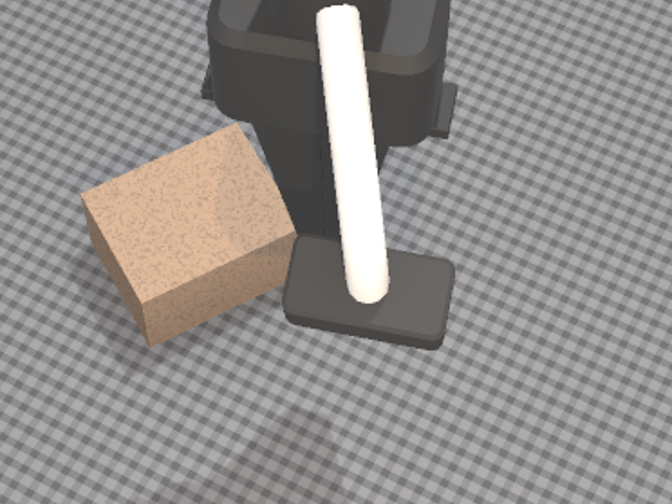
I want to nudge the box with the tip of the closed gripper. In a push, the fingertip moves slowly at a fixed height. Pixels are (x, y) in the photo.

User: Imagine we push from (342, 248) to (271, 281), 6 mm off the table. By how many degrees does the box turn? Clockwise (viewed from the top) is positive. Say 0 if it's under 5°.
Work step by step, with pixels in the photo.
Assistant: In the photo, it goes mostly left.
The center of mass is at (193, 234). Projected to the push's height, it's at (195, 251).
The push's line passes below the center of mass.
Pushing left, below the center of mass, turns it clockwise.
Answer: 24
